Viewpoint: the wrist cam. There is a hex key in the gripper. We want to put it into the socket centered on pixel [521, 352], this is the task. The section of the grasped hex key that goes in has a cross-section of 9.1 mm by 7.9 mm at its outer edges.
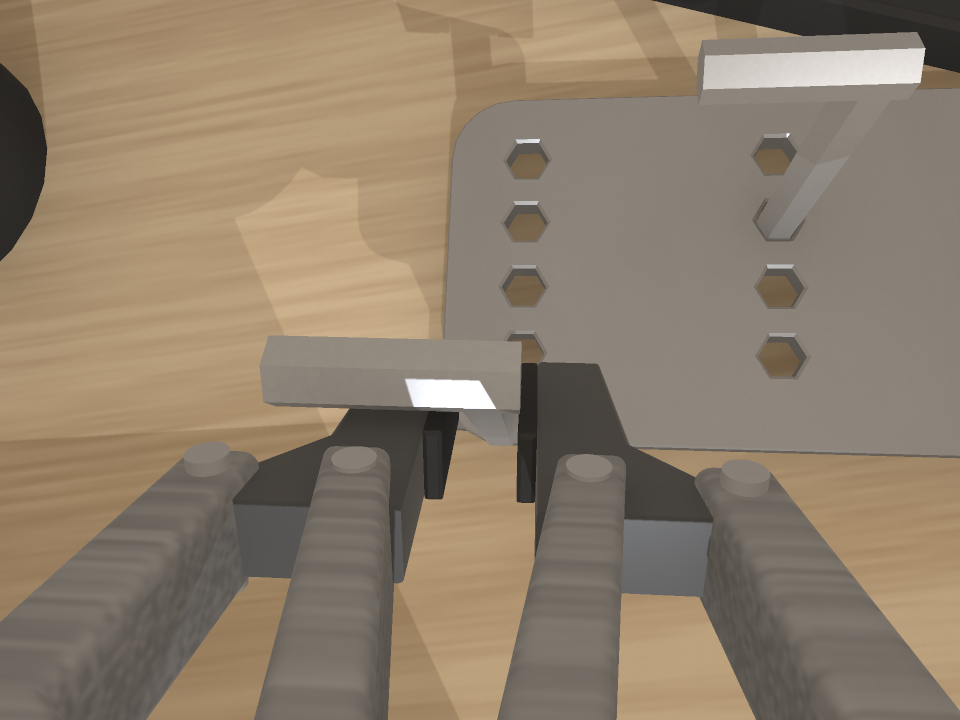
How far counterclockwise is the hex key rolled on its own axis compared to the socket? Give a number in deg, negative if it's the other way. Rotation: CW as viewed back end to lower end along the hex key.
0
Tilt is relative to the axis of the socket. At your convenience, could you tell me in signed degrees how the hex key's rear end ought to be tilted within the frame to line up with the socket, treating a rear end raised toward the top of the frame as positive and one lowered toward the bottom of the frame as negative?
+2°
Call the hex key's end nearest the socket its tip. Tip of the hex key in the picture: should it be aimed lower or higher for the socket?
lower
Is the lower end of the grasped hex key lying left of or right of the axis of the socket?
Left
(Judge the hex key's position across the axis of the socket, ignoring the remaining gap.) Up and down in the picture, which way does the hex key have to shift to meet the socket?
Up
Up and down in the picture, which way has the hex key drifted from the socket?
Down
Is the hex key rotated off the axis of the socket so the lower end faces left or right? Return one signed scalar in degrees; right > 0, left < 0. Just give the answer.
-4
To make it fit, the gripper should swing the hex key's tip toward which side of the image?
Right
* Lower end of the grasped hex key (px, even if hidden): [501, 426]
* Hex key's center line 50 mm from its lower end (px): [490, 398]
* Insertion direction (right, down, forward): [0.13, 0.19, 0.97]
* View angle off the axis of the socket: 12°
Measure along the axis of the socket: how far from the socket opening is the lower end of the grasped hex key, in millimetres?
Unclear when looking along the axis: roughly 0 to 13 mm. A look from the side would help.
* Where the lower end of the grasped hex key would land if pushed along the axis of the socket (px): [506, 431]
